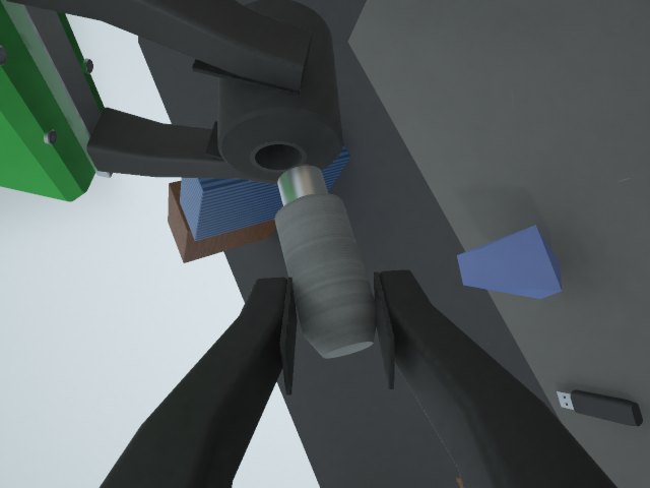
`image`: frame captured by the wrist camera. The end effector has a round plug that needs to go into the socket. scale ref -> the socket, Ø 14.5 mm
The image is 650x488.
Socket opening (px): (278,157)
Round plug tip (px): (298,173)
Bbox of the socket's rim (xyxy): [254, 144, 301, 169]
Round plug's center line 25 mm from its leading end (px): (318,246)
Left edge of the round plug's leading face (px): (283,176)
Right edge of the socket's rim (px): (301,156)
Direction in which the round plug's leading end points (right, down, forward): [-0.25, -0.89, 0.39]

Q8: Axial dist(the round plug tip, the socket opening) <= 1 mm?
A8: No
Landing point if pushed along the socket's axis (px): (297,155)

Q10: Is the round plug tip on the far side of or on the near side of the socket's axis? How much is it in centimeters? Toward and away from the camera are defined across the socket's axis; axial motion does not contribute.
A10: 0.07 cm to the near side

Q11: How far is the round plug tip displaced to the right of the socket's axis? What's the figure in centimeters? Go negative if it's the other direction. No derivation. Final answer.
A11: 0.59

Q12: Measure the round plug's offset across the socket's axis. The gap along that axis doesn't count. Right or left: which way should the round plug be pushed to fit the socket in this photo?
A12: It should be pushed to the left.

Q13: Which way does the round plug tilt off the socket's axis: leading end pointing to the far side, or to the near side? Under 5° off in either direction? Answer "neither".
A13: neither

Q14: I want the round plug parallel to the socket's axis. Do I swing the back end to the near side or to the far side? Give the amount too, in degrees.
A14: 2° to the far side

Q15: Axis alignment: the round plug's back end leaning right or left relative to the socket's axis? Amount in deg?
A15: 10° right

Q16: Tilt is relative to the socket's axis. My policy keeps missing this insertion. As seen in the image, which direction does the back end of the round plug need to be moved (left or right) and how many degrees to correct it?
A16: Left, 10 degrees
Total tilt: 10°
